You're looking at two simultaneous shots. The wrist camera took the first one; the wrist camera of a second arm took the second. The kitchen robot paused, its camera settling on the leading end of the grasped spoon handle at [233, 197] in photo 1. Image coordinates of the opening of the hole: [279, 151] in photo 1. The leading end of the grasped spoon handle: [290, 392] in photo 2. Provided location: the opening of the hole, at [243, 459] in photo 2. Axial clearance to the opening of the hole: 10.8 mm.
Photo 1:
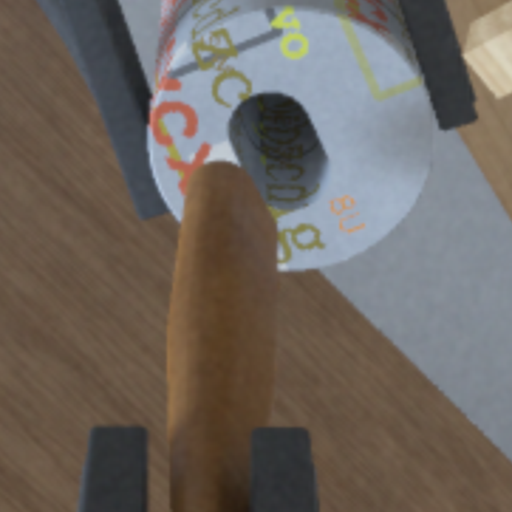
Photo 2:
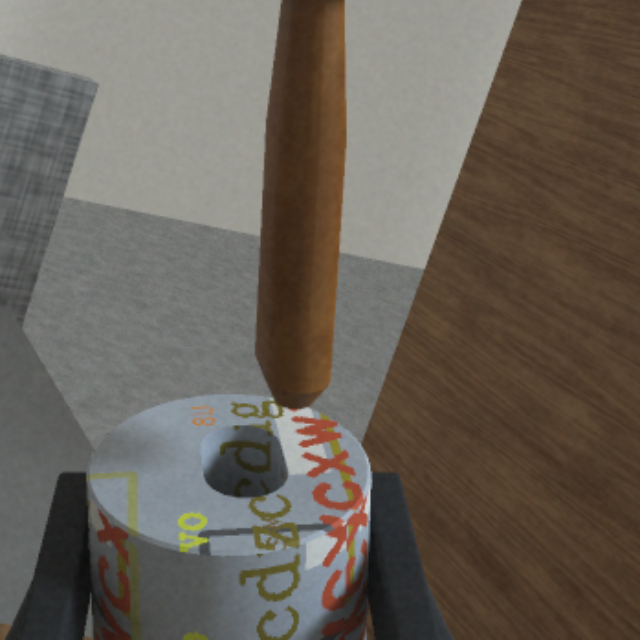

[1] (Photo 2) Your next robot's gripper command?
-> Swing the grasped spoon handle's back end 3° left, pivoting on its leading end. Turn it 4° clockwise, as seen from its back end. Shift the grasped spoon handle 6.6 mm left. Then slide it straight in.
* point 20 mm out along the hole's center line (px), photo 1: [284, 220]
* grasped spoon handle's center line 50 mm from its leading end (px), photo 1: [216, 432]
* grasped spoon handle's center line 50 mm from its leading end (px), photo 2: [310, 37]
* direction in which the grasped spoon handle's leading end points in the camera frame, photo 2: [-0.04, 0.97, 0.22]
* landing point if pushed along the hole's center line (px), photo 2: [289, 461]
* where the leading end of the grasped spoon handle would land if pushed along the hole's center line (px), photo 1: [233, 161]
